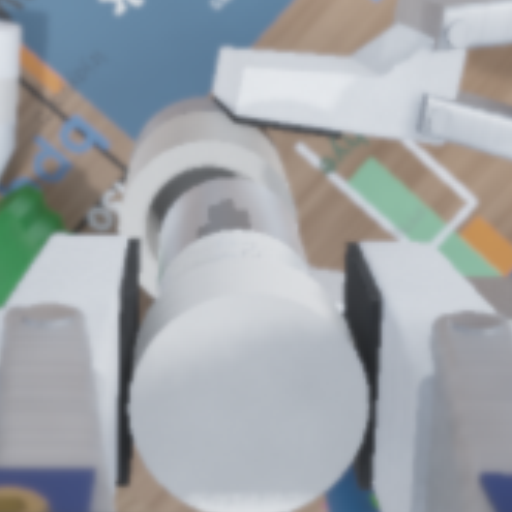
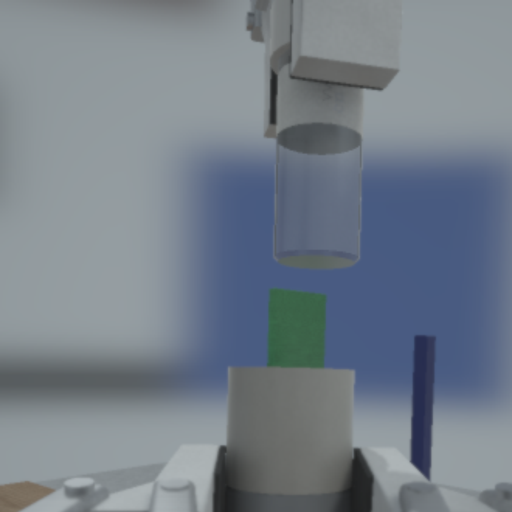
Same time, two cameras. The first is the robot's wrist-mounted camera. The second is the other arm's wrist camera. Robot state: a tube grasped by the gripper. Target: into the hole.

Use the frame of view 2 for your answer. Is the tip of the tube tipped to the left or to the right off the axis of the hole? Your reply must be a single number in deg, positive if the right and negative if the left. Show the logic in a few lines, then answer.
Tip at [316, 262]
30 mm back along its center line: [319, 126]
If it were straight, that would be at [319, 126]
The difference has a component of 0.1 px to the right
At about 4.54 px/mm, that's 0.1 / 4.54 = 0.0 mm
Its back end leans asin(0.0 / 30) = 0° that way
Answer: 0

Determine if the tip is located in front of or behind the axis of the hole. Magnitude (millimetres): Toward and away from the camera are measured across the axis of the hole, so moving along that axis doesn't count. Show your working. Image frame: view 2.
View 2: tip at [316, 262], hole at [291, 368]
View 1: tip at [228, 243], hole at [208, 228]
Let g be the gap along the axis, d the offset away from view 2's camera, and s the offset to the right in view 2
s ≈ 4.9 mm
In view 2 it looks 23.5 mm out along the axis: 1.0 g - 0.02 d = 23.5
In view 1 it looks 2.7 mm across the axis (right is positive): -0.95 d + 0.3 s = 2.7
Solving: g = 23.5 mm, d = -1.3 mm
Answer: 1.3 mm in front

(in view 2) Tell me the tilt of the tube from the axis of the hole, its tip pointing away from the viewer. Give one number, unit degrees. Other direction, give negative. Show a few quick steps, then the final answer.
Tip at [316, 262]
30 mm back along its center line: [319, 126]
If it were straight, that would be at [319, 126]
The difference has a component of 0.3 px toward the viewer
At about 1.79 px/mm, that's 0.3 / 1.79 = 0.2 mm
Its back end leans asin(0.2 / 30) = 0° that way
Answer: 0
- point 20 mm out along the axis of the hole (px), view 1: [210, 267]
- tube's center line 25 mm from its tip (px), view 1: [236, 303]
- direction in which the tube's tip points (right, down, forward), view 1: [-0.05, -0.19, 0.98]
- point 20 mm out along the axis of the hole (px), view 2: [293, 278]
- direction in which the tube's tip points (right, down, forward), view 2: [-0.03, 1.00, -0.01]
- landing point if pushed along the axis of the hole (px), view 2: [313, 369]
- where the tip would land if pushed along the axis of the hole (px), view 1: [224, 200]

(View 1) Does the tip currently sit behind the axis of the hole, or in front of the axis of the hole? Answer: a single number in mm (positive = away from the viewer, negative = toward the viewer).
-4.2
